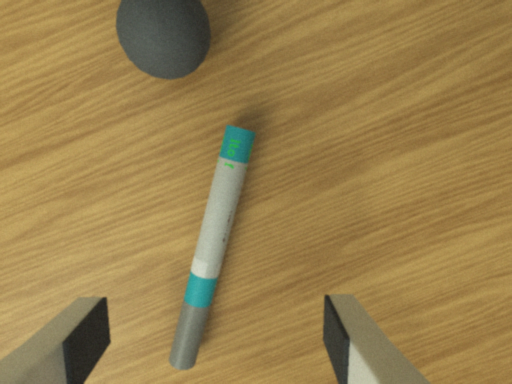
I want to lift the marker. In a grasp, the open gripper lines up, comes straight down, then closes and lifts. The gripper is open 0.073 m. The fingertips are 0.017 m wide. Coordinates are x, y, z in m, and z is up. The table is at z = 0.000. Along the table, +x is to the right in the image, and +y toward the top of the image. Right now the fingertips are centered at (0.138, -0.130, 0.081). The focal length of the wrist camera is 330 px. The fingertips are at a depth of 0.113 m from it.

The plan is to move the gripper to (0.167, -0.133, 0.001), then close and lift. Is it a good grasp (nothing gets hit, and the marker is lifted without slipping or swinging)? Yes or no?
No

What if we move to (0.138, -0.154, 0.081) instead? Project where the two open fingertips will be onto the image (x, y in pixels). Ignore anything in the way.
(114, 383) and (320, 379)

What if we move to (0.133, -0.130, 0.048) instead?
(129, 277) and (295, 276)
